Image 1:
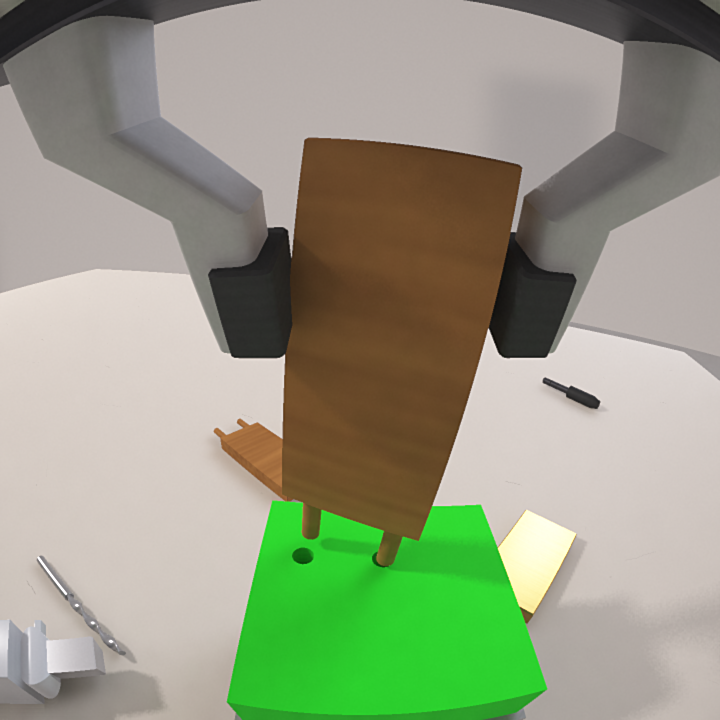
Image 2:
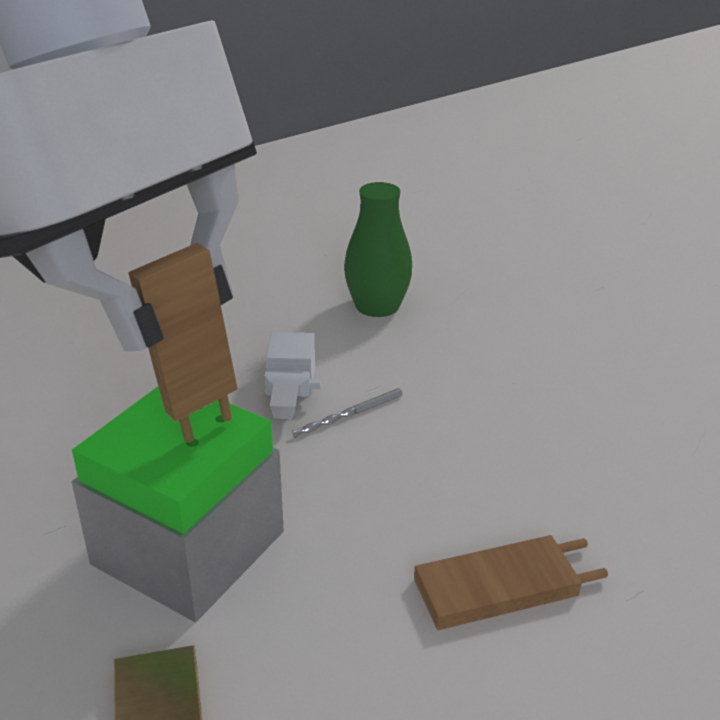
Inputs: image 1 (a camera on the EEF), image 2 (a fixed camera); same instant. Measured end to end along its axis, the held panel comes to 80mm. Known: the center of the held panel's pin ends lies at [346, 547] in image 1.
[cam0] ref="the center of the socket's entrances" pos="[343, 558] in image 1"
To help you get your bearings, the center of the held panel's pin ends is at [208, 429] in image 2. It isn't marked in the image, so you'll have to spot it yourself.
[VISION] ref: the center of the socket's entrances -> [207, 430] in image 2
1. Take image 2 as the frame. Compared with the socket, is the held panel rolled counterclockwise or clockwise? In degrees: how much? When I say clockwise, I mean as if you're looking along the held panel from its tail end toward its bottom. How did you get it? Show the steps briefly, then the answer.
Across its bottom, its midline runs from [184, 442] to [231, 417]
Matched to the socket, that would run from [190, 446] to [225, 413]
So it's rolled about 19° clockwise
Answer: Clockwise, 19 degrees
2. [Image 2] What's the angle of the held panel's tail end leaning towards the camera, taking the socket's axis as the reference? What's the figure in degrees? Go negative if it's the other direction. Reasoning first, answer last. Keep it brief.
If it were straight, the held panel would be seen about 51° from end-on
It's seen about 51° from end-on
Its tail end leans 51 - 51 = 0°
Answer: 0
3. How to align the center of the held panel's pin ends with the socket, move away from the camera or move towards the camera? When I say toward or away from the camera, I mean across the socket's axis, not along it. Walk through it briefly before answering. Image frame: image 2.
Image 2: bottom at [208, 429], socket at [207, 430]
Image 1: bottom at [346, 547], socket at [343, 558]
Let g be the gap along the axis, d the offset away from image 2's camera, and s the offset to the right in image 2
s ≈ 0.7 mm
In image 2 it looks 0.3 mm out along the axis: 0.78 g + 0.63 d = 0.3
In image 1 it looks 2.5 mm out along the axis: 0.61 g - 0.55 d + 0.56 s = 2.5
Solving: g = 1.8 mm, d = -1.8 mm
Answer: Away
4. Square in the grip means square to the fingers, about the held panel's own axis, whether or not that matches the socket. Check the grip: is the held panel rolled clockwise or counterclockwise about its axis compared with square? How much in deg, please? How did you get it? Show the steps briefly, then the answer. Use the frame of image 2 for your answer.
Across its bottom, its midline runs from [184, 442] to [231, 417]
Square in the fingers, that would run from [190, 445] to [226, 413]
So it's rolled about 18° clockwise
Answer: Clockwise, 18 degrees
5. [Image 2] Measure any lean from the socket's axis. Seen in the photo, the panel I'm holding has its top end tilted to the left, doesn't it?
Yes
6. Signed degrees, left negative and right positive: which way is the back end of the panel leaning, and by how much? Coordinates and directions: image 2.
-5°
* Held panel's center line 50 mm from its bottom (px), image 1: [381, 350]
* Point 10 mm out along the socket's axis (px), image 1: [344, 530]
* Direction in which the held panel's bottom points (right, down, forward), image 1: [-0.13, 0.90, 0.42]
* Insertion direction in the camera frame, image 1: [-0.06, 0.93, 0.36]
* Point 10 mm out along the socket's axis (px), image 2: [204, 411]
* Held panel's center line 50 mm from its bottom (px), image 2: [185, 329]
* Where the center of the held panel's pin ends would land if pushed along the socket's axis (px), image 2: [209, 433]
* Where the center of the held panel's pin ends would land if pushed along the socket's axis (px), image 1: [346, 552]
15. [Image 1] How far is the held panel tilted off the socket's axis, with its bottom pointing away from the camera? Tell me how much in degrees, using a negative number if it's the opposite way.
4
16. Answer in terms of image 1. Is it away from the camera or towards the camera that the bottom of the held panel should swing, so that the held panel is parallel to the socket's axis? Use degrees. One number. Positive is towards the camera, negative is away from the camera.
4
